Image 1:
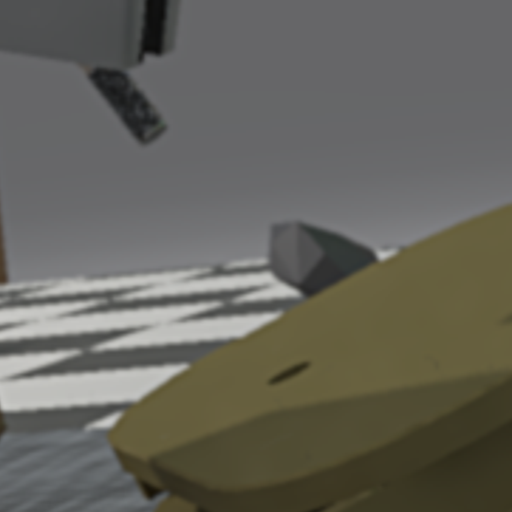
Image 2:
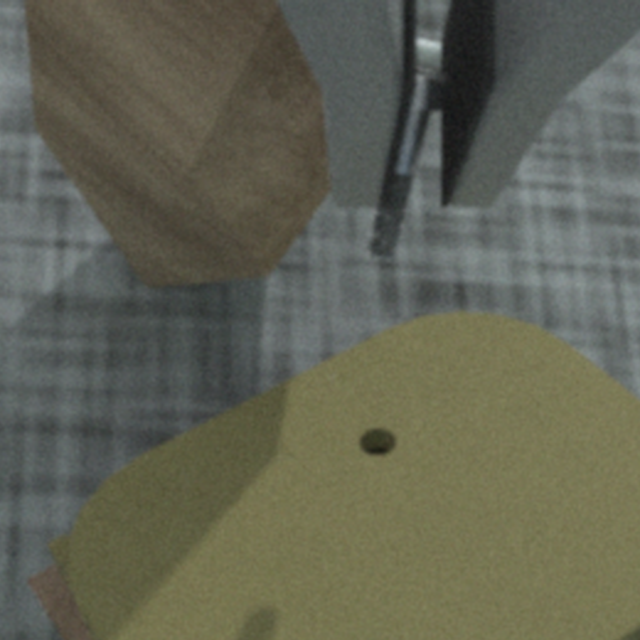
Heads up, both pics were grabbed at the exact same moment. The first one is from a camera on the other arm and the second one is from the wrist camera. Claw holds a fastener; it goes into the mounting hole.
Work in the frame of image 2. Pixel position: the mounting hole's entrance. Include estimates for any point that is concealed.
[377, 442]

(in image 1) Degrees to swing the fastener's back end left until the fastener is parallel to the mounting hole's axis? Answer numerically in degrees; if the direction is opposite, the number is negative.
-11

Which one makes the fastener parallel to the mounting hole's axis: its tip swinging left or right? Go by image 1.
left

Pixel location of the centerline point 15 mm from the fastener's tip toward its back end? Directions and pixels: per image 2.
[411, 117]

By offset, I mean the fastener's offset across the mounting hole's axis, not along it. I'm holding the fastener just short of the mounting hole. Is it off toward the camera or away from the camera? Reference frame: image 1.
It's off away from the camera.

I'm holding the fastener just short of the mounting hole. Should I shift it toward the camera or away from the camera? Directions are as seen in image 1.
I should shift it toward the camera.

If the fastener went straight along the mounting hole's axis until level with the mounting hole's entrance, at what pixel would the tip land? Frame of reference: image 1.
[275, 379]

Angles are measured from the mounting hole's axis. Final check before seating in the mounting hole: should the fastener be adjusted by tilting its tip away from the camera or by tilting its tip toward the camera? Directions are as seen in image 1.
It should be adjusted by tilting its tip 19° away from the camera.

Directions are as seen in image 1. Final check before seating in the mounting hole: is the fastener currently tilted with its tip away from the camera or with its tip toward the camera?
It is tilted with its tip 19° toward the camera.

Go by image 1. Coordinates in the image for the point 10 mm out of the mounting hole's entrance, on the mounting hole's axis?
[249, 291]

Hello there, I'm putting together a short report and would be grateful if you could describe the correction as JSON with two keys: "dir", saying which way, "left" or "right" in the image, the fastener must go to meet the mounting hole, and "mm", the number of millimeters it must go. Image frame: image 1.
{"dir": "right", "mm": 1.7}

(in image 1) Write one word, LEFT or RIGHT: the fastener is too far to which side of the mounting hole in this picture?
LEFT

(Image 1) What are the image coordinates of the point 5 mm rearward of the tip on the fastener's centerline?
[127, 100]

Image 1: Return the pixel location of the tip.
[154, 135]

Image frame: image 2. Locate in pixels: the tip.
[380, 253]

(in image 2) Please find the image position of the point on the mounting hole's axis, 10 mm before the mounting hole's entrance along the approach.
[378, 389]

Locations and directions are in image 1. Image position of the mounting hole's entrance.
[289, 372]

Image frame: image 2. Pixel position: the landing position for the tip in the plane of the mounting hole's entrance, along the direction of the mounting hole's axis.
[376, 432]
